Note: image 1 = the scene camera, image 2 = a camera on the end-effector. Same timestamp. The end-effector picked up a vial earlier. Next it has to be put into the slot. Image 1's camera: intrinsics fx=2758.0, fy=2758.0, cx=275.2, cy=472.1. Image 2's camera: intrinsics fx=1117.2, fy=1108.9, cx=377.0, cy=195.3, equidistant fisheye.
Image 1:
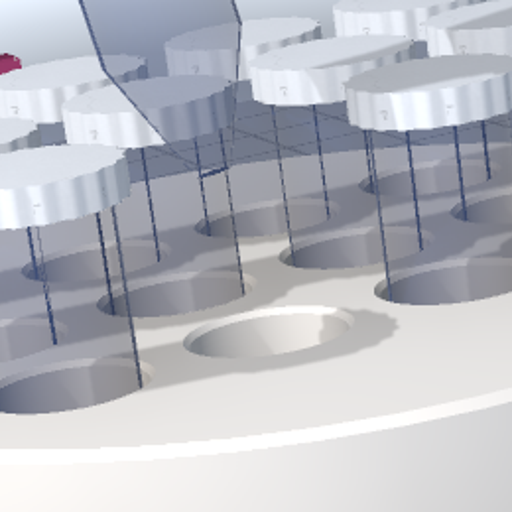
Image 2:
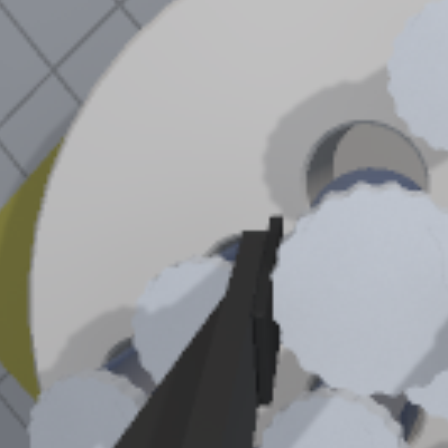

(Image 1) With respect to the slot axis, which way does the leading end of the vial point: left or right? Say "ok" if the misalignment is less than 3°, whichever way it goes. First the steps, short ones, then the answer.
Leading end at (214, 172)
20 mm back along its center line: (175, 56)
If it were straight, that would be at (196, 53)
The difference has a component of 21.8 px left
At about 6.11 px/mm, that's 21.8 / 6.11 = 3.6 mm
Its rear end leans asin(3.6 / 20) = 10° that way, so its leading end points right
Answer: right
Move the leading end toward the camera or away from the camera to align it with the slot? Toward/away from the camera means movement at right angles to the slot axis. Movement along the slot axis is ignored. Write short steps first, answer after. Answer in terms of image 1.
Image 1: leading end at (214, 172), slot at (268, 331)
Image 2: leading end at (370, 213), slot at (364, 185)
Let g be the gap along the axis, d the offset away from image 1's camera, and s the offset to the right in image 1
s ≈ -5.2 mm
In image 1 it looks 27.3 mm out along the axis: 0.96 g + 0.27 d = 27.3
In image 2 it looks 5.3 mm across the axis (down is positive): 0.96 d - 0.27 s = 5.3
Solving: g = 27.3 mm, d = 4.1 mm
Answer: toward
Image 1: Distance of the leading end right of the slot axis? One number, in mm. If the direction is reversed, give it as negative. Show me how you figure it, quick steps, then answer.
Leading end at (214, 172), slot at (268, 331)
Gap along the axis ≈ 27.3 mm
Pushed straight in, it lands at (236, 329)
Its miss has a component of 31.0 px left
Scale that way ≈ 5.94 px/mm
Offset = 31.0 / 5.94 = 5.2 mm
Answer: -5.2
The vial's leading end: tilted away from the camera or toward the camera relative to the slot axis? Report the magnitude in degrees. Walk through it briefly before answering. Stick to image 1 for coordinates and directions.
If it were straight, the vial would be seen about 78° from end-on
It's seen about 83° from end-on
Its rear end leans 83 - 78 = 5° away from the camera, so its leading end points toward the camera
Answer: toward, 5°
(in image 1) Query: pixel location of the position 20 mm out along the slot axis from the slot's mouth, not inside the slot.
(252, 215)
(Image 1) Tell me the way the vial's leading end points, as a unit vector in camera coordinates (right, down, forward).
[0.31, 0.92, 0.23]
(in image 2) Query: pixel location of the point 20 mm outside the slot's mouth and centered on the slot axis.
(346, 198)
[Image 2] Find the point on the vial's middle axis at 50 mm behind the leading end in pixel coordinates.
(375, 270)
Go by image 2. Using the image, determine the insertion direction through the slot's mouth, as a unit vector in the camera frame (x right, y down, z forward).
[0.17, -0.14, 0.97]
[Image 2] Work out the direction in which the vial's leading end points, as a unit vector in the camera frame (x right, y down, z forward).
[-0.02, -0.16, 0.99]
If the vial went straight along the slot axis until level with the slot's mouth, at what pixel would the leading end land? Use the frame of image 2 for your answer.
(392, 194)
